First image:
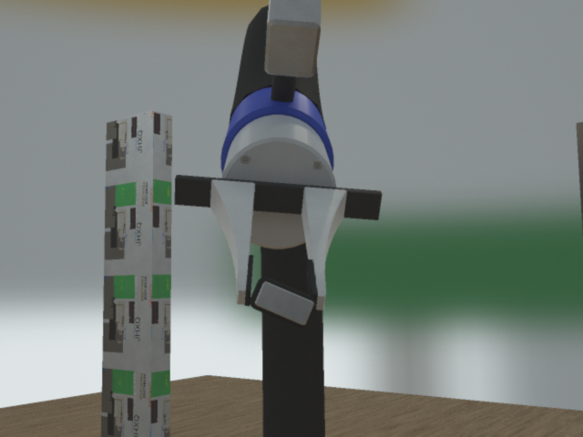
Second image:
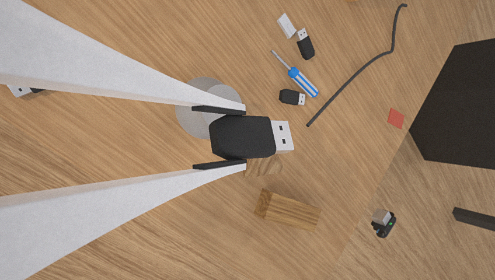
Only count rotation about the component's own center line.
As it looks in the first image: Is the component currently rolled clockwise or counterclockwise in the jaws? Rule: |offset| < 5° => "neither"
clockwise
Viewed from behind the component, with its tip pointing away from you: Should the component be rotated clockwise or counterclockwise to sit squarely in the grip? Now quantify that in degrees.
19.0° clockwise
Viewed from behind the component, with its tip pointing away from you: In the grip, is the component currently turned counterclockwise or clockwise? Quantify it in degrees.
19.0° counterclockwise
